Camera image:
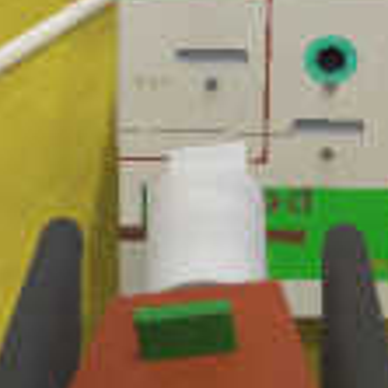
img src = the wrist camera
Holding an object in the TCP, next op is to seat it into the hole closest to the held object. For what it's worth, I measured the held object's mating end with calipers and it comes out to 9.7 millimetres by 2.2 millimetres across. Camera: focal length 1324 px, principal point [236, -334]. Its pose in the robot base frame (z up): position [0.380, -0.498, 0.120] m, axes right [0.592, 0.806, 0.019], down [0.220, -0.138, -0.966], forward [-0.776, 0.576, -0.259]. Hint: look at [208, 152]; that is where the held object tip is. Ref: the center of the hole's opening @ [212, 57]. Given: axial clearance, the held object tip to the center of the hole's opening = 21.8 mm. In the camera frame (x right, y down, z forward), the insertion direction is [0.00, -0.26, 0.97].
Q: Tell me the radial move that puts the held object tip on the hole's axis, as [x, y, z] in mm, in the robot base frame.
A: [-0.1, -0.1, -0.1]
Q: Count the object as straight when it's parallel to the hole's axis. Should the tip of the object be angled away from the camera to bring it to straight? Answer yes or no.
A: yes
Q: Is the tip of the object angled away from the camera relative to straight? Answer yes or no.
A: no
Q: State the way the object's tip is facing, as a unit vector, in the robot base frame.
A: [-0.80, 0.59, 0.09]
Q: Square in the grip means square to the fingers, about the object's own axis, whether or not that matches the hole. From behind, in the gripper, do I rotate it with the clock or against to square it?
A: with
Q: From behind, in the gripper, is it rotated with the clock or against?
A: against
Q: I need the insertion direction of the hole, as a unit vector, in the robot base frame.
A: [-0.80, 0.60, 0.00]
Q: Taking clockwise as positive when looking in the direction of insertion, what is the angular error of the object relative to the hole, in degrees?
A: -9°
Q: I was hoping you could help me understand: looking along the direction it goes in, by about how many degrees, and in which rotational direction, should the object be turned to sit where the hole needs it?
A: 9° clockwise
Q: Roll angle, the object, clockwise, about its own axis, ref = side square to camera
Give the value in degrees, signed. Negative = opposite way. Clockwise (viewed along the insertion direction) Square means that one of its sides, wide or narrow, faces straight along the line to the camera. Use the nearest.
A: -10
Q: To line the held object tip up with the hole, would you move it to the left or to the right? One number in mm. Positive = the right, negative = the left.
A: -0.1
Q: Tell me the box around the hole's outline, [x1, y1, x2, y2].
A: [175, 48, 248, 66]
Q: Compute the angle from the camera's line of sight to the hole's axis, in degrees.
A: 32°
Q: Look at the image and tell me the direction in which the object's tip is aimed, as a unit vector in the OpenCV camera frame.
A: [0.00, -0.34, 0.94]
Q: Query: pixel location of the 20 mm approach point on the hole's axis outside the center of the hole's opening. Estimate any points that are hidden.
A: [208, 144]
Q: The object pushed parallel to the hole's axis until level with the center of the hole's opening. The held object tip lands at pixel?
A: [212, 57]
